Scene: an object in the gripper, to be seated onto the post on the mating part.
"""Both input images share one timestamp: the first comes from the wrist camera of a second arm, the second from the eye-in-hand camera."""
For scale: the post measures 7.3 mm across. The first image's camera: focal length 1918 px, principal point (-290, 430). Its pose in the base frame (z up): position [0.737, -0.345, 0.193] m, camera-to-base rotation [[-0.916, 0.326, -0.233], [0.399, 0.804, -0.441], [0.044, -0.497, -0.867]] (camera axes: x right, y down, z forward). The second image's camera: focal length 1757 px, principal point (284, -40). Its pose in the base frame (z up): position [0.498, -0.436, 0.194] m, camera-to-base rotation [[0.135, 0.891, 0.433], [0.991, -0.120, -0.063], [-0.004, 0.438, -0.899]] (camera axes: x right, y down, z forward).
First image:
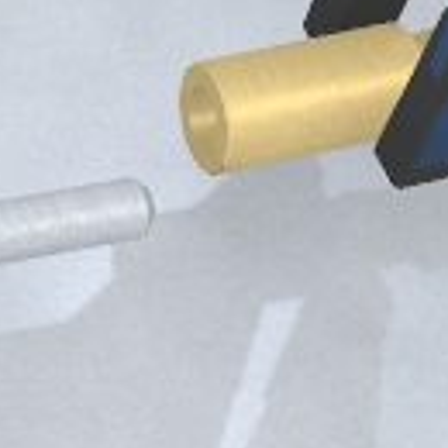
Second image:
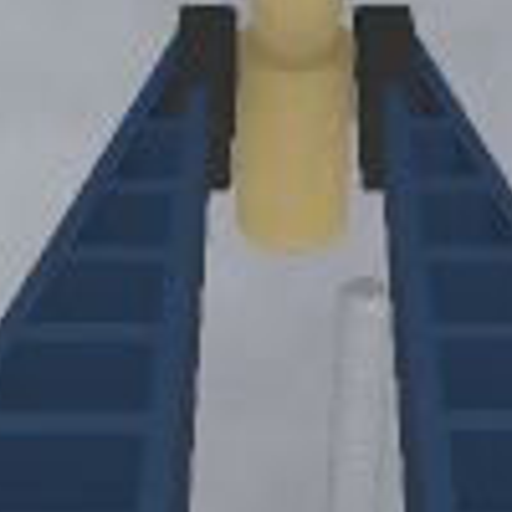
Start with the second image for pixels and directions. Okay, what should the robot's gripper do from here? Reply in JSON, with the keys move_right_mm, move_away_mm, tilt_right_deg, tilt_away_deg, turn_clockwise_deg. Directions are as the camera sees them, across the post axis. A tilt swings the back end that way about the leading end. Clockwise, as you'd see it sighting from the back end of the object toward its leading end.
{"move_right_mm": 9.7, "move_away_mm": 1.6, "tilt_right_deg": 0, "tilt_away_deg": 2, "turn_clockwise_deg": 0}
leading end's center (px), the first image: (203, 119)
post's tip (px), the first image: (146, 205)
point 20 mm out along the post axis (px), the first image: (305, 176)
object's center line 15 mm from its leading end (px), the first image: (320, 95)
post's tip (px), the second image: (367, 287)
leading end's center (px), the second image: (291, 219)
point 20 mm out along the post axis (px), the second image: (375, 150)
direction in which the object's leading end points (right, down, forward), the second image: [-0.02, 0.88, 0.47]
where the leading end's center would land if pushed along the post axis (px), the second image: (288, 291)
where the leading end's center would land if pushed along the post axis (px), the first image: (119, 134)
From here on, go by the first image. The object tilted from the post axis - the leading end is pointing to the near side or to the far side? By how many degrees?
far side, 1 degree
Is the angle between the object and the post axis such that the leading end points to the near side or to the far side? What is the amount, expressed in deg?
far side, 1 degree
